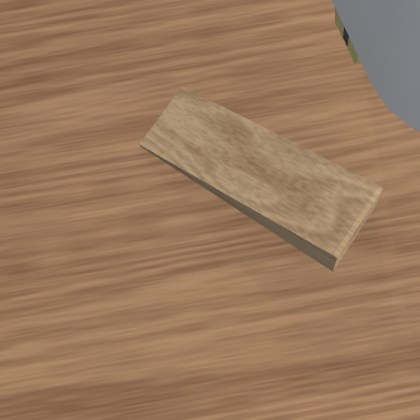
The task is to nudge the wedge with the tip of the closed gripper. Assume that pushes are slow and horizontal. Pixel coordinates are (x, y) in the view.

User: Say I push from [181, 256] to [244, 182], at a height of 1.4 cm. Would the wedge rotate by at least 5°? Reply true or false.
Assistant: true
